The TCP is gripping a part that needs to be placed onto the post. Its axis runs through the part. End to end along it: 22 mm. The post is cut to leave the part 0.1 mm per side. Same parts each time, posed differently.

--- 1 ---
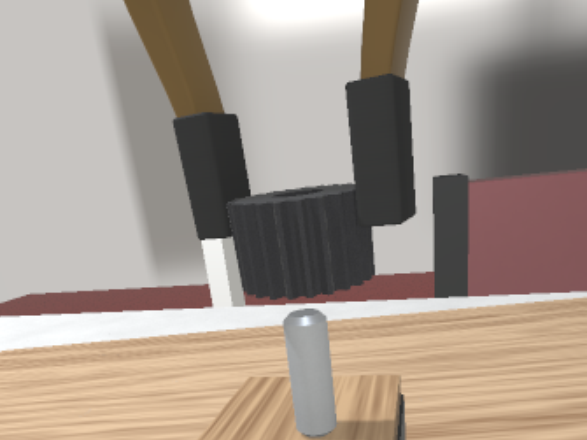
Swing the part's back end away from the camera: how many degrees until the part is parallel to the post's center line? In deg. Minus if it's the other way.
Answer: 3
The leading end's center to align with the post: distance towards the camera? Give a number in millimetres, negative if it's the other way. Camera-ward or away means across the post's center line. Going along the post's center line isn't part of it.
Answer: -6.4

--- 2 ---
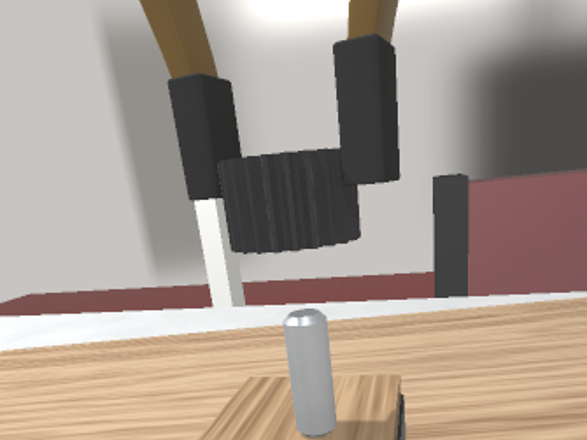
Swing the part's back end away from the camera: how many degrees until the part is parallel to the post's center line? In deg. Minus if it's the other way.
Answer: 0
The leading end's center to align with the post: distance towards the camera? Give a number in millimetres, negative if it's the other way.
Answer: 0.0

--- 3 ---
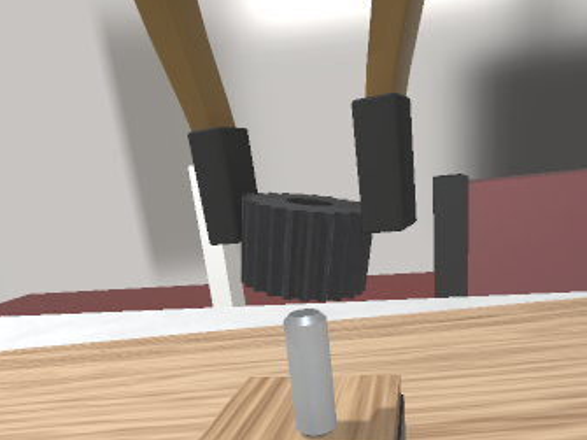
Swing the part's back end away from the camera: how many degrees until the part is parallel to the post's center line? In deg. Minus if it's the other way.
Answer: 5
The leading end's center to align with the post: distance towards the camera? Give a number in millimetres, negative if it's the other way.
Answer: 1.9

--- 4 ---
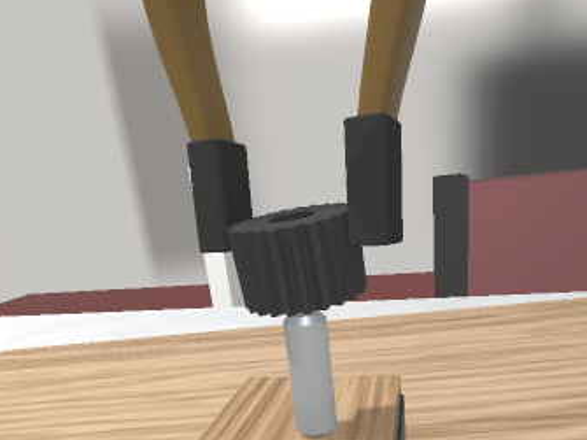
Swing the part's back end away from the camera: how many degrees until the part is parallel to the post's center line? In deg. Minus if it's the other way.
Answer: 4
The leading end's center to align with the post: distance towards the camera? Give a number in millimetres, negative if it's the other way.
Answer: 2.1

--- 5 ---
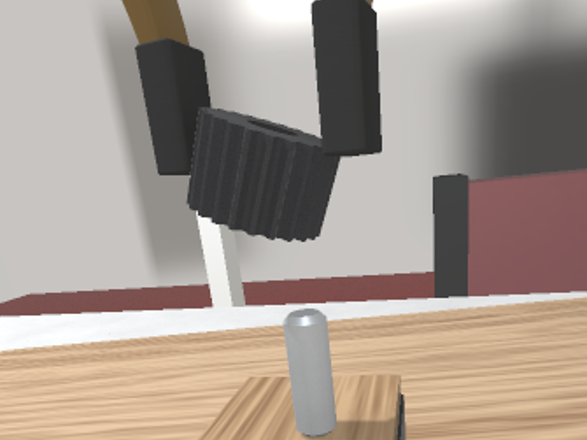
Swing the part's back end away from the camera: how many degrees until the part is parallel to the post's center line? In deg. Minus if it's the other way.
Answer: 11
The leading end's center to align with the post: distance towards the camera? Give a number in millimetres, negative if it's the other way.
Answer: -0.7
